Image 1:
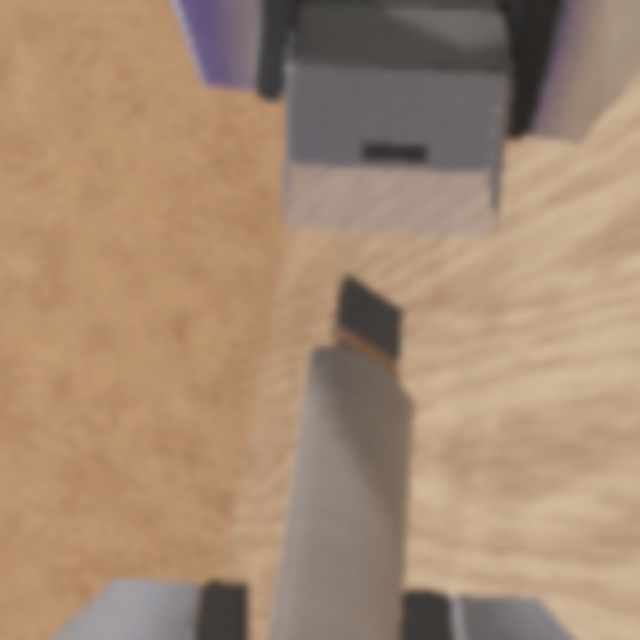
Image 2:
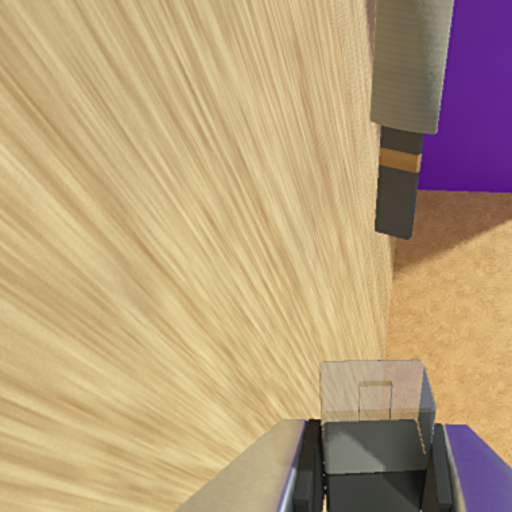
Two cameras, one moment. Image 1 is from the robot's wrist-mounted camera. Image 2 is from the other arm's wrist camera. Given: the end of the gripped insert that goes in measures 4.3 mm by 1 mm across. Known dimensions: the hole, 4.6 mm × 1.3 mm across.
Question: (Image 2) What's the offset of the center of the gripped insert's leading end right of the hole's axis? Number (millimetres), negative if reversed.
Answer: 1.3

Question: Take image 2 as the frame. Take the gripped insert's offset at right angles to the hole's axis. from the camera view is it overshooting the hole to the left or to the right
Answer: to the right

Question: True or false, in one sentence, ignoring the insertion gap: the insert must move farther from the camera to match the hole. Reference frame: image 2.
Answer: False, it must not move farther from the camera.

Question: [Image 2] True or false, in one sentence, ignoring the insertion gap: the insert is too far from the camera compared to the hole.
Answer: True, it is too far from the camera.

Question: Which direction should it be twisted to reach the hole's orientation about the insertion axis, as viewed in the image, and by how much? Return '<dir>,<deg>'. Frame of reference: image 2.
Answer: counterclockwise,31

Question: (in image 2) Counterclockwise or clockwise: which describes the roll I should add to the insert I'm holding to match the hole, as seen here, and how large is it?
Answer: Counterclockwise, 31°.

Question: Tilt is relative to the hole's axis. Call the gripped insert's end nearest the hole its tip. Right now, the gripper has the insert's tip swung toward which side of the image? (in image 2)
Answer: Left

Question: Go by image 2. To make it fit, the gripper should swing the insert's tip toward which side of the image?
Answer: Right
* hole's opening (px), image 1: [394, 152]
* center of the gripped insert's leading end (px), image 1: [371, 296]
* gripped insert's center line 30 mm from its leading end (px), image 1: [342, 579]
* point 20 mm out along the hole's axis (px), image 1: [395, 280]
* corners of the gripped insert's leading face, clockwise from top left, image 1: [347, 272], [404, 308], [395, 320], [338, 284]
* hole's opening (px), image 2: [375, 383]
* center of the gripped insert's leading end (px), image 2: [392, 234]
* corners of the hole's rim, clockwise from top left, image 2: [359, 381], [391, 380], [392, 385], [359, 386]
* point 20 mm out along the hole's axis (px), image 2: [381, 236]
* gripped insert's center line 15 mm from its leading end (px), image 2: [407, 69]
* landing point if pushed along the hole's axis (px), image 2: [384, 377]
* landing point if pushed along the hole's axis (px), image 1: [373, 169]

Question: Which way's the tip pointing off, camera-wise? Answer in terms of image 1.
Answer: Toward the camera.

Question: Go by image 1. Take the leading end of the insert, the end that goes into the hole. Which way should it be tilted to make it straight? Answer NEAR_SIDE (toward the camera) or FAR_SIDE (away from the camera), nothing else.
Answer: FAR_SIDE
